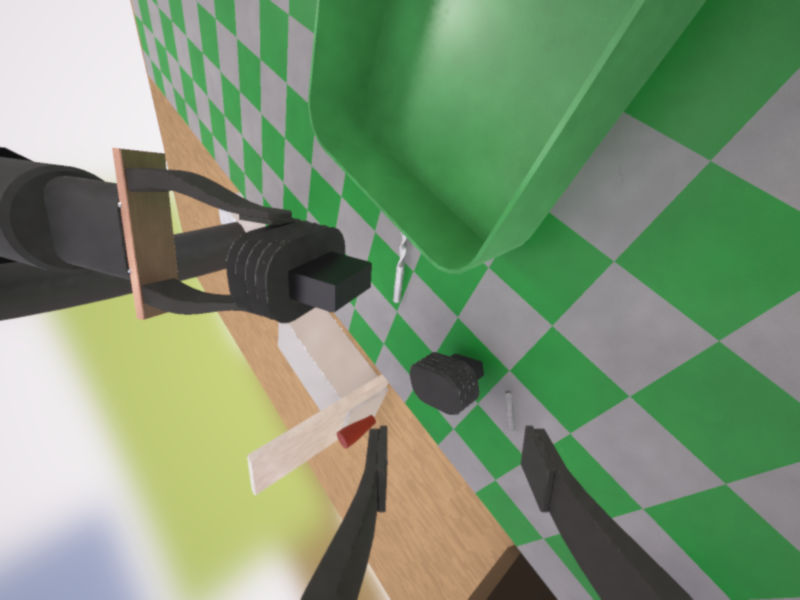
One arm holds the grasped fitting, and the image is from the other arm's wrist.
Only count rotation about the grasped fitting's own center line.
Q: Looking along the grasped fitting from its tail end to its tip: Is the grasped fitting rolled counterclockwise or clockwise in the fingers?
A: clockwise
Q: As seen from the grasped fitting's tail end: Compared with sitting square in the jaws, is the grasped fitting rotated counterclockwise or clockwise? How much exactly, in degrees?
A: clockwise, 8°
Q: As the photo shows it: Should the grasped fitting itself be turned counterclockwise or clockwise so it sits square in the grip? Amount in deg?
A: clockwise, 8°
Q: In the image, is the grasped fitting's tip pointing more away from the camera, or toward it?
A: toward
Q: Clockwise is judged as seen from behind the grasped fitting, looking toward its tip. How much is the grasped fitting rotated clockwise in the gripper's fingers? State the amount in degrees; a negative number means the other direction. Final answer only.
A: 8
